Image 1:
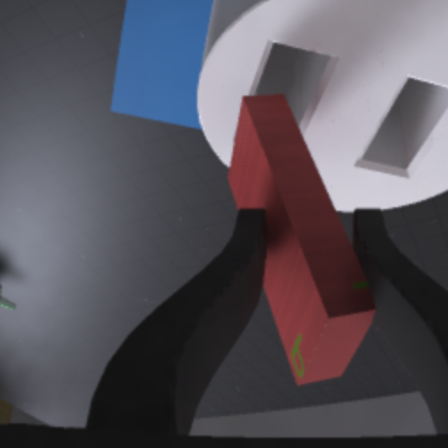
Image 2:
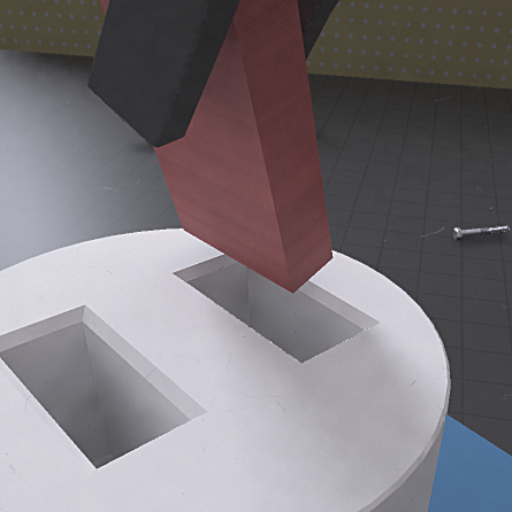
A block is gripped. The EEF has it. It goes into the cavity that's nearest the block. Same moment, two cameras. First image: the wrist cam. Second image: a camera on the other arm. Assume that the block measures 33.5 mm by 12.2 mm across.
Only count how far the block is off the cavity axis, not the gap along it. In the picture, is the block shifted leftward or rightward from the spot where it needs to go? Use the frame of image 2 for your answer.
It's shifted leftward.
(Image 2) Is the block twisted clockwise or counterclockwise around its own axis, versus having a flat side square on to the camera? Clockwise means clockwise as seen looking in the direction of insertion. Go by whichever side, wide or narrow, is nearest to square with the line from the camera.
Counterclockwise
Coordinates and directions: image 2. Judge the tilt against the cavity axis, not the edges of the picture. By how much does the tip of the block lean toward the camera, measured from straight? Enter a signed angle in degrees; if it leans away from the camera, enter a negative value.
-14.9°
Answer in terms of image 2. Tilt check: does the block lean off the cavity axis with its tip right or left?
Right
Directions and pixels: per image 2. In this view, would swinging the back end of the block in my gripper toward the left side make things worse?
Yes
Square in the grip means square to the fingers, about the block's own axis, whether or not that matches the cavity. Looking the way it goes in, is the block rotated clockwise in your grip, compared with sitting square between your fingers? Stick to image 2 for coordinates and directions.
Yes
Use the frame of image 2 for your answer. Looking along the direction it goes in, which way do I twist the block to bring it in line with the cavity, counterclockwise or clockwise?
Twist it 5.4° clockwise.
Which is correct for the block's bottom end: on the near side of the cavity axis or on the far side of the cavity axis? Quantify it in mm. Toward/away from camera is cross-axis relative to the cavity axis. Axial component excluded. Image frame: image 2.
Far side, 12.5 mm
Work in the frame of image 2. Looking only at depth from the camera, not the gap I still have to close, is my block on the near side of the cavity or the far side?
It's on the far side.
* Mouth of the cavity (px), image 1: (282, 101)
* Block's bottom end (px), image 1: (254, 137)
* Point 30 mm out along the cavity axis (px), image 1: (280, 179)
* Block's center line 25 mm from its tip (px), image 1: (277, 200)
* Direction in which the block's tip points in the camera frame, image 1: [-0.31, -0.75, 0.58]
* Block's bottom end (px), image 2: (255, 243)
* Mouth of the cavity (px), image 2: (271, 296)
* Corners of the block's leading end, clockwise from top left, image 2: (183, 230), (223, 200), (333, 258), (293, 293)
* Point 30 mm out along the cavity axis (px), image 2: (269, 152)
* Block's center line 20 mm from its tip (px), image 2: (235, 165)
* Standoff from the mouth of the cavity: 5.7 mm
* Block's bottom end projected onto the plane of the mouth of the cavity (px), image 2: (256, 266)
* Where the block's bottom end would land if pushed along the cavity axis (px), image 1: (255, 124)
